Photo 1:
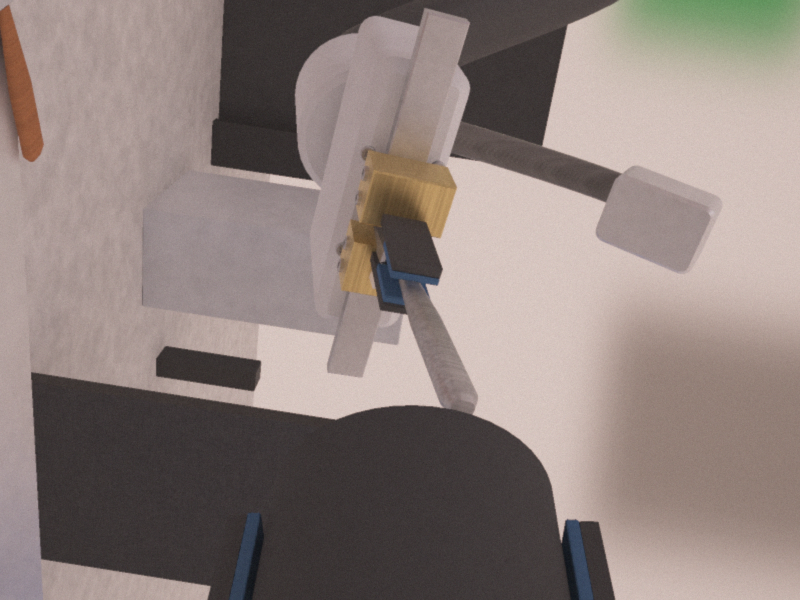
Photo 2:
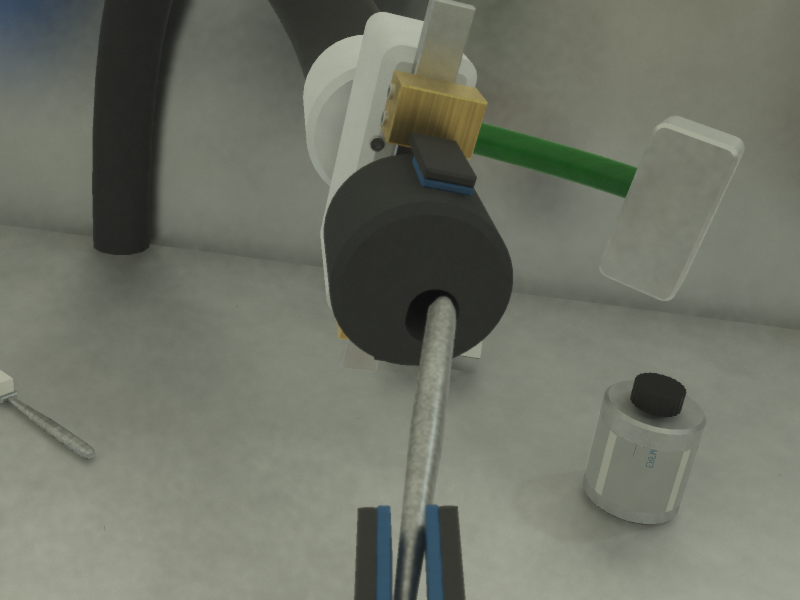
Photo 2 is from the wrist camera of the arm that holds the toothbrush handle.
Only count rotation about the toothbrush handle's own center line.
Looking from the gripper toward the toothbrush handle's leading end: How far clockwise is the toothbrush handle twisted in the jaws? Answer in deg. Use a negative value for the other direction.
-5
